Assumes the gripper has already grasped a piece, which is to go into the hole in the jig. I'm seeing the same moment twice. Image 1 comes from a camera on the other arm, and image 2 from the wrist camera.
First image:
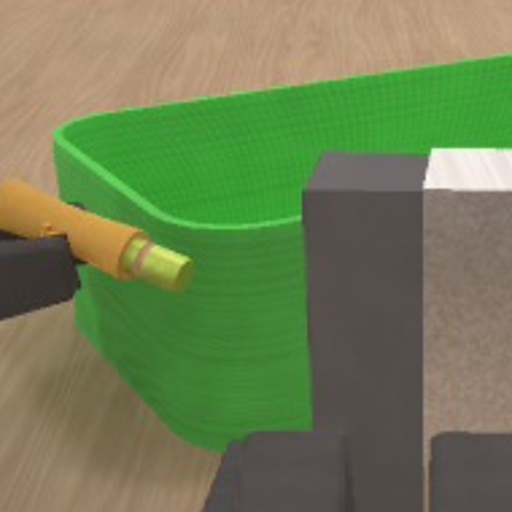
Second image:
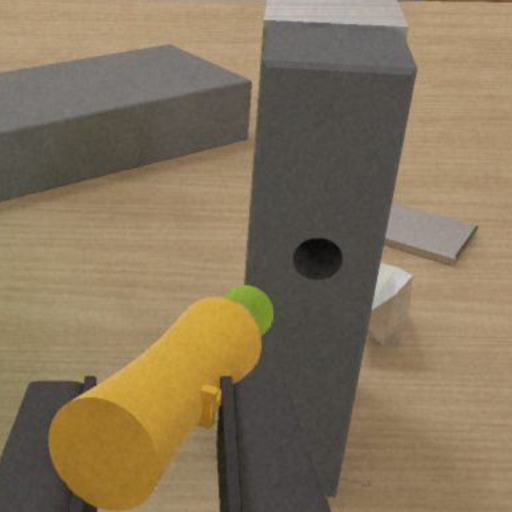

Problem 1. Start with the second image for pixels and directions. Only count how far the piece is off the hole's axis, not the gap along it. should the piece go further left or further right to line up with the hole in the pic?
further right
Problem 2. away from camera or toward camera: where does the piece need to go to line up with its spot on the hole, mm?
away from camera, 7.0 mm
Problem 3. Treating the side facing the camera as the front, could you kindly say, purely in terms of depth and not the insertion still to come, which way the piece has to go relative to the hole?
Toward the back
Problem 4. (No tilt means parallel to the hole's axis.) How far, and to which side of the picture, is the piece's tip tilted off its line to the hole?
14° to the right
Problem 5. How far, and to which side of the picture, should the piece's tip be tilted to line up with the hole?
14° to the left
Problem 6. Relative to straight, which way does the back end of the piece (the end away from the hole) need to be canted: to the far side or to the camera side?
Far side
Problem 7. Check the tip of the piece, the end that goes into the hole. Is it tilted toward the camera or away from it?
Away from it
